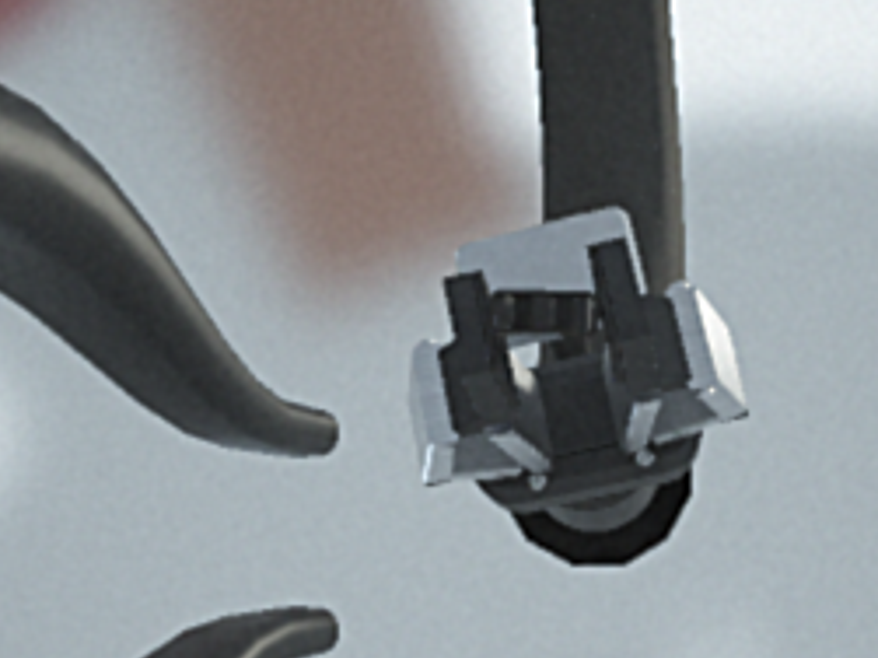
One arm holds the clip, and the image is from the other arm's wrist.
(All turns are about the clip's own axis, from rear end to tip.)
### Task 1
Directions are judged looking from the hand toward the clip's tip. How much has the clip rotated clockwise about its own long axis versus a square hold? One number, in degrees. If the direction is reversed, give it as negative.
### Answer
-15
